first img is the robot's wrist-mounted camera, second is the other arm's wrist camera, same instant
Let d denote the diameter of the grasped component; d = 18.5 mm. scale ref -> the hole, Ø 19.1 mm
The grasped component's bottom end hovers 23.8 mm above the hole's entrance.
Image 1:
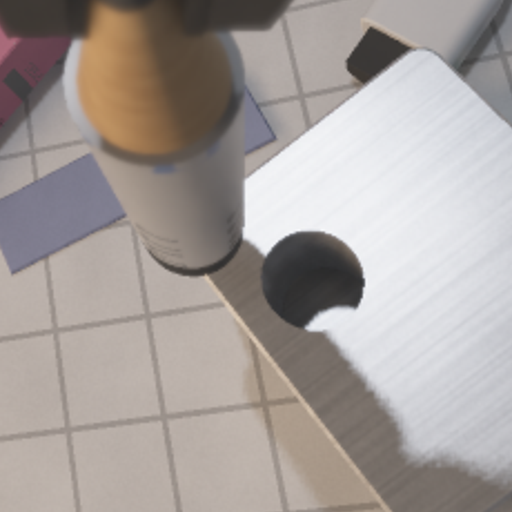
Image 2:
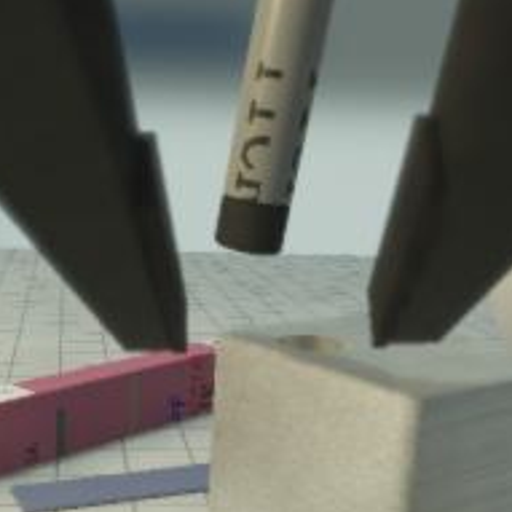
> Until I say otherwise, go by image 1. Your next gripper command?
Swing the grasped component's top 7 degrees left and 4 degrees up in the image, pivoting on its leading end. Shift the grasped component 18.3 mm right and 6.8 mm down in the image. Then slide it straight in.
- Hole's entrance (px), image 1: x=312, y=279
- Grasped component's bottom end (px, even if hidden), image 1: x=191, y=225
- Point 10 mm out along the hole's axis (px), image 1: x=307, y=270
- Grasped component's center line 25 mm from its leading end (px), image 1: x=185, y=201
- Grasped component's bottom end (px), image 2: x=247, y=248
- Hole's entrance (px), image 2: x=312, y=342
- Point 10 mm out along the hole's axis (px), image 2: x=315, y=306
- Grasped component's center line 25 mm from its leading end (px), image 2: x=265, y=154
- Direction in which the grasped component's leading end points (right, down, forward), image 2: [-0.16, 0.94, 0.29]
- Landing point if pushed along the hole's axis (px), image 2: x=241, y=334
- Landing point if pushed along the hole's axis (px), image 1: x=212, y=251
